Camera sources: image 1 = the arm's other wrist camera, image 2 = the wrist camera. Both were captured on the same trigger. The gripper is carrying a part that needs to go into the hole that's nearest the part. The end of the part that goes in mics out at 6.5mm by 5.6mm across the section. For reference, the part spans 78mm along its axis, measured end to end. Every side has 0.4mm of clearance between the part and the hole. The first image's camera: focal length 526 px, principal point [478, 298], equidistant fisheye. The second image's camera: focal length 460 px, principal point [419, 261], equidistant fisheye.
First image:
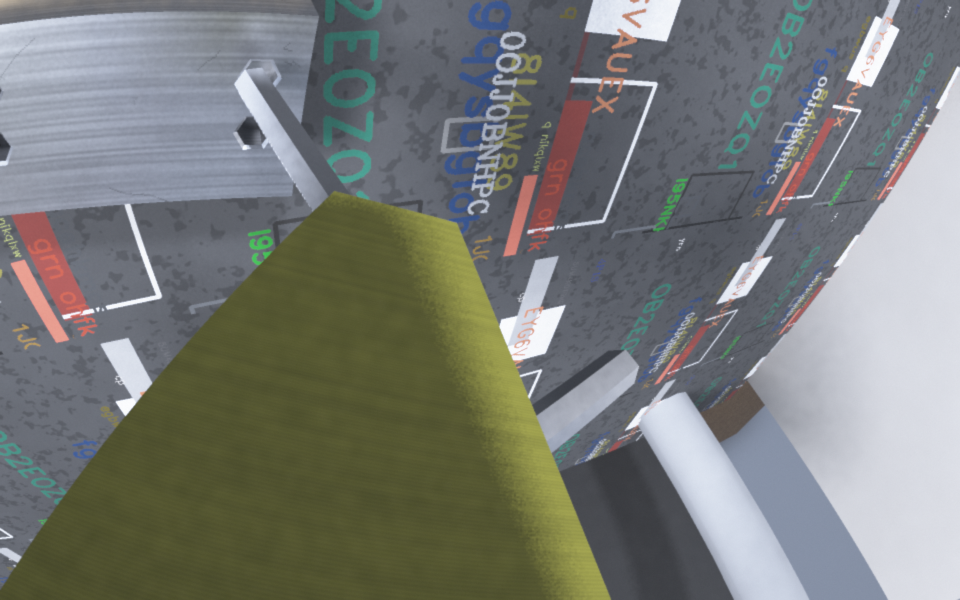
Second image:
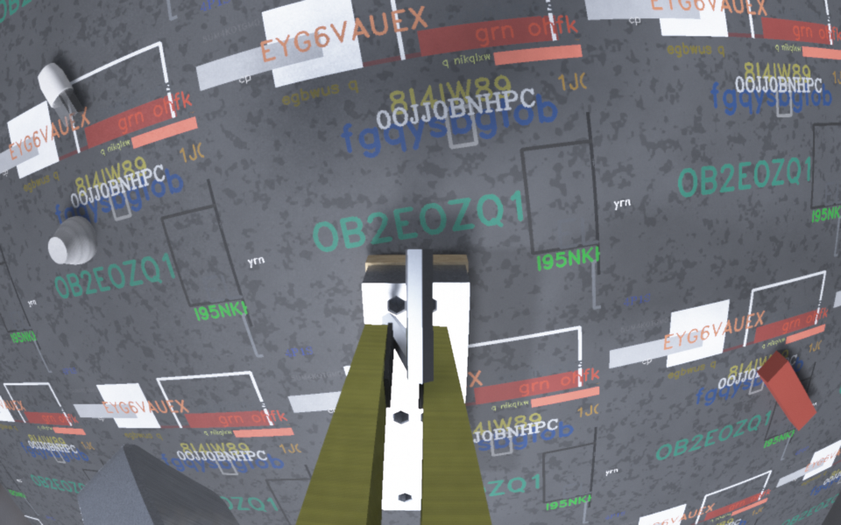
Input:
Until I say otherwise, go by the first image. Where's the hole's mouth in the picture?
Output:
[259, 77]

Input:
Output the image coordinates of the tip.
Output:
[250, 80]

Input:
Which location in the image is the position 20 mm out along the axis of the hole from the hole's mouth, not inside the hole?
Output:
[266, 124]

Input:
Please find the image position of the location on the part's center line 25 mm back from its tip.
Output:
[308, 169]

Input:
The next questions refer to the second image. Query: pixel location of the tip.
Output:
[388, 320]

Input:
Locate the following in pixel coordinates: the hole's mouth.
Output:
[396, 305]

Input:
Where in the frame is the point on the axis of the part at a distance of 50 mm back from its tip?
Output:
[405, 345]

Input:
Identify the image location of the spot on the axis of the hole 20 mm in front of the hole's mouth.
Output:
[393, 329]

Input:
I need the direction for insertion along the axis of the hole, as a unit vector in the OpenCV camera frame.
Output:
[0.01, -0.34, 0.94]

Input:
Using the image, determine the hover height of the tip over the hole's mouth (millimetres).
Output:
7.9 mm

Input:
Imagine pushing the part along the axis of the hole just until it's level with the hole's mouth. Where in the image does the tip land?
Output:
[390, 311]

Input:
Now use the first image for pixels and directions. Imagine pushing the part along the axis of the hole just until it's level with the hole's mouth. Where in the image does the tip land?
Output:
[248, 64]

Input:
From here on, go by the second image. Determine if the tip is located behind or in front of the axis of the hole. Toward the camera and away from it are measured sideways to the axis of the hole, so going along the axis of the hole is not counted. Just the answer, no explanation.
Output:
behind

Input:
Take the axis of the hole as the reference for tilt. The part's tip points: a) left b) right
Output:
a

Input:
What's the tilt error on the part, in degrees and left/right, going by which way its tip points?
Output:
7° left

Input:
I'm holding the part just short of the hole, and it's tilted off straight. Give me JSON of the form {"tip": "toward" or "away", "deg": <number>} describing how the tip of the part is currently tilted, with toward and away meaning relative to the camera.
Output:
{"tip": "away", "deg": 20}

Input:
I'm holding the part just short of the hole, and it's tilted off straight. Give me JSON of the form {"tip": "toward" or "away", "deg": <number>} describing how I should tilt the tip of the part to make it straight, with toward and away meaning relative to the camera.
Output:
{"tip": "toward", "deg": 20}

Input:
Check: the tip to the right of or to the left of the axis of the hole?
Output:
left

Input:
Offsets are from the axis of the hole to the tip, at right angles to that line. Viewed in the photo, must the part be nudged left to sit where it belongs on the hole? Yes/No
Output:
No
